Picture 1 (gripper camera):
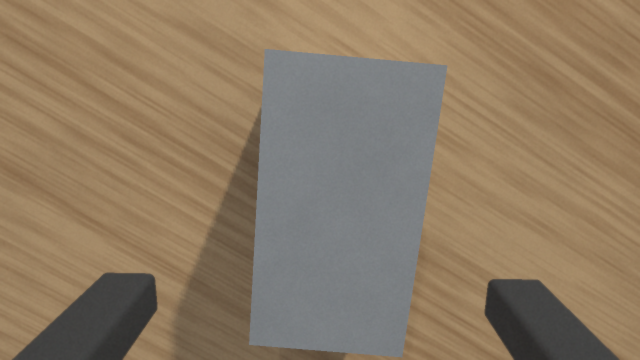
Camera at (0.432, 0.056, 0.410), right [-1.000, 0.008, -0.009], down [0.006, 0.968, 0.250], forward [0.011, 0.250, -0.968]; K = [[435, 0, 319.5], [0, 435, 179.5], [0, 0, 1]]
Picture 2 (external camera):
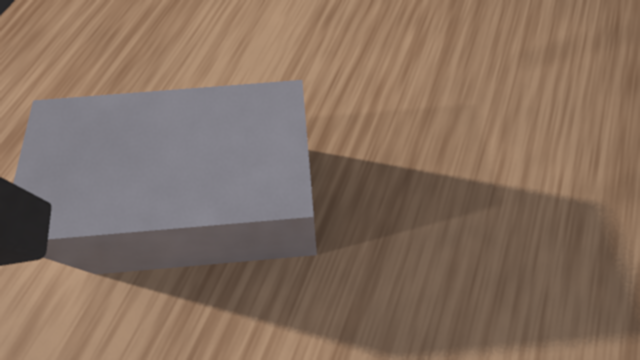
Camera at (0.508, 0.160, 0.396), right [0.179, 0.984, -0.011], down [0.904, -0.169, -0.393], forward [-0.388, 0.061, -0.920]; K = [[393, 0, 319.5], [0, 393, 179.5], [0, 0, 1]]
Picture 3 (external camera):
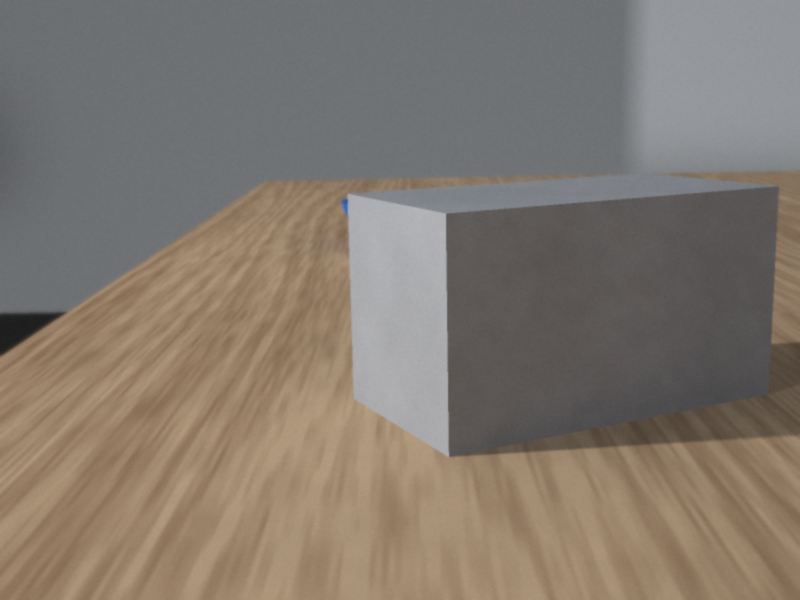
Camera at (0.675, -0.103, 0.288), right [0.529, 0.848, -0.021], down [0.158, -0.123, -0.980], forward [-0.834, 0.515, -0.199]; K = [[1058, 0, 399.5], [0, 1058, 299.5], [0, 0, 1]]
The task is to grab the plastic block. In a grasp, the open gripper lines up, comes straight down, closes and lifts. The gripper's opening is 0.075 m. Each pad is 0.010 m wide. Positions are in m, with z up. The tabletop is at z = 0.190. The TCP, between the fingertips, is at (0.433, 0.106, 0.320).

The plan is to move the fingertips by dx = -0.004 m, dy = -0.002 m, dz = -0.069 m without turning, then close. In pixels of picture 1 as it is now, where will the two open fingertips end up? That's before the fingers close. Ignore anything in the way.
(234, 197) and (431, 200)

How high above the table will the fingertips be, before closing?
0.061 m

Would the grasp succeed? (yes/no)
yes

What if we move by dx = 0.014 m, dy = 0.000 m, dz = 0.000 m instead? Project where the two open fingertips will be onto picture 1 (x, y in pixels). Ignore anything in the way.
(94, 292) and (421, 297)
